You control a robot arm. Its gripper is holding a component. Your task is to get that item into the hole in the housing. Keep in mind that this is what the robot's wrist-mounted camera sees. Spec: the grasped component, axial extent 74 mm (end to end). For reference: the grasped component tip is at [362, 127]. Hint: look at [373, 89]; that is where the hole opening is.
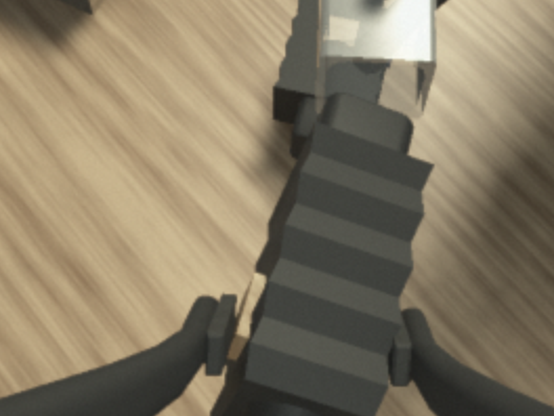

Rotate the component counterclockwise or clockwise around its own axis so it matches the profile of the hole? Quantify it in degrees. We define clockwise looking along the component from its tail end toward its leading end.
12 degrees counterclockwise

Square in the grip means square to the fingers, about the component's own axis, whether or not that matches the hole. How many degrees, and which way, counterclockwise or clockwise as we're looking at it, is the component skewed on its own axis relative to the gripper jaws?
13 degrees clockwise

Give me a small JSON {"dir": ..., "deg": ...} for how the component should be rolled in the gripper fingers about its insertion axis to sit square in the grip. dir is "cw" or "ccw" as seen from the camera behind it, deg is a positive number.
{"dir": "ccw", "deg": 13}

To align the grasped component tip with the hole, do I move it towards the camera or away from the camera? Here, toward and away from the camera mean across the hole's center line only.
Away

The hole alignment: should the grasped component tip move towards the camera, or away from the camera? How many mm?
4 mm away

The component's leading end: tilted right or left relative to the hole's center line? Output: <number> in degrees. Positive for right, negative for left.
11

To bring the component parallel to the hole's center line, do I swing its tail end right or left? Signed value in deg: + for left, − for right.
-11

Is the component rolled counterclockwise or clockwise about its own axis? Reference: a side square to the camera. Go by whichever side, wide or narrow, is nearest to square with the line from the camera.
Clockwise

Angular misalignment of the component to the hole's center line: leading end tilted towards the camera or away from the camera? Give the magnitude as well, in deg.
9 degrees away

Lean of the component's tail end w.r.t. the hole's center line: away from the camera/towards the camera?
Towards
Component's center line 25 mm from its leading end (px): [330, 249]
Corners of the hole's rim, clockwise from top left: [327, 60], [428, 65], [414, 115], [323, 110]
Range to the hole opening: 17.1 cm
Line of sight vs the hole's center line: 59 degrees
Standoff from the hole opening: 10 mm
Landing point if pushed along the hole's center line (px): [362, 76]
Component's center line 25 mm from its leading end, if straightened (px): [360, 261]
